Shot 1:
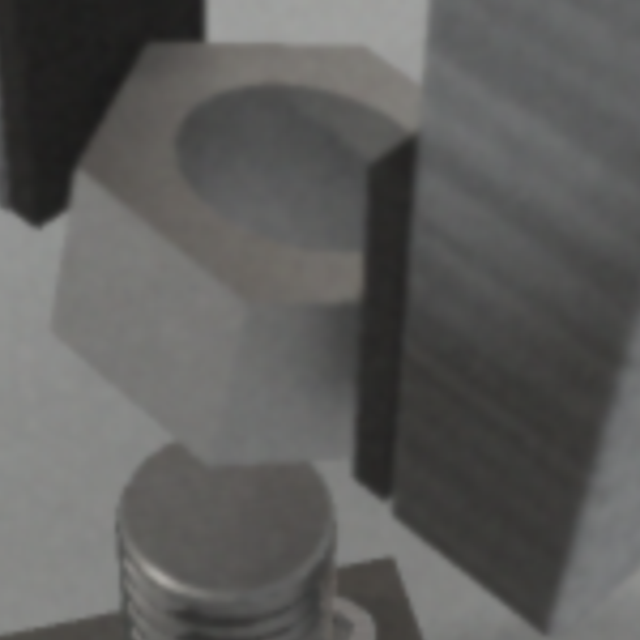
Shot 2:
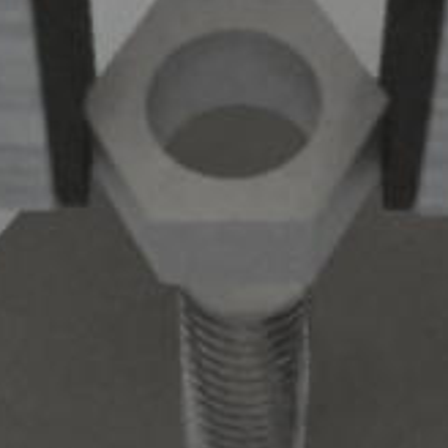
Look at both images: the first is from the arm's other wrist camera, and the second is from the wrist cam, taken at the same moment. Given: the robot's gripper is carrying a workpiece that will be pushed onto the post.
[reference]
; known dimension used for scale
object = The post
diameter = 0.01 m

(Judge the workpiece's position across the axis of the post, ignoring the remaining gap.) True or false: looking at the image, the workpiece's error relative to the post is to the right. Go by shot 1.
True
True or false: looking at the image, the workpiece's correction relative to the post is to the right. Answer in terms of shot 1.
False
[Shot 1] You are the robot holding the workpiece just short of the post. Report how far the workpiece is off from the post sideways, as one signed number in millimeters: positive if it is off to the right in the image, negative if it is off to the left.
+1.8 mm
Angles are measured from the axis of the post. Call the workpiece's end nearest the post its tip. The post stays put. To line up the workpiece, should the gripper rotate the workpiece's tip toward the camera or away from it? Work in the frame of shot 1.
Rotate the tip 7° away from the camera.
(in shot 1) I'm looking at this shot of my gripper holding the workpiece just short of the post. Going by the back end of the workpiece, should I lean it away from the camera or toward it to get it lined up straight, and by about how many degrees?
Toward the camera, 7°
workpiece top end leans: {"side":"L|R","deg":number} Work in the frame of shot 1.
{"side":"R","deg":11}
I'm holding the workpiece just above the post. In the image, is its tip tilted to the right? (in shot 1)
No
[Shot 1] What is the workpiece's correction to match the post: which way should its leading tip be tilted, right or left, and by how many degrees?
Right, 11 degrees
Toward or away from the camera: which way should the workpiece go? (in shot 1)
Toward the camera
